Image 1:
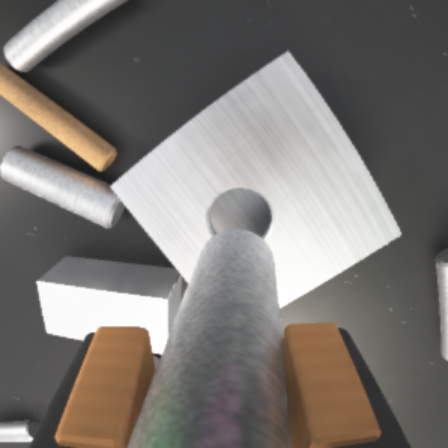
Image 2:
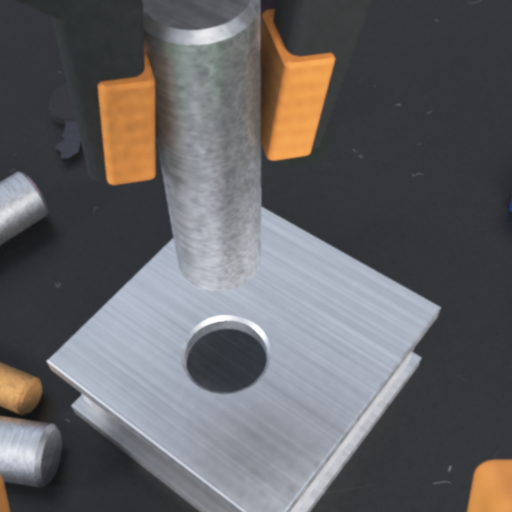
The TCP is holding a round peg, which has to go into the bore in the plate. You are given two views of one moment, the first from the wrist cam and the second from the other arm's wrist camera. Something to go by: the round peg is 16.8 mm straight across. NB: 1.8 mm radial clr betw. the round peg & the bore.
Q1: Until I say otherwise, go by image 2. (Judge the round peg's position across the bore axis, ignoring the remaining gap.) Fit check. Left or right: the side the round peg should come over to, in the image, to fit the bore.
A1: Left
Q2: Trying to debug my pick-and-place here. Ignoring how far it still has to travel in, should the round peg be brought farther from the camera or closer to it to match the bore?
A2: Closer
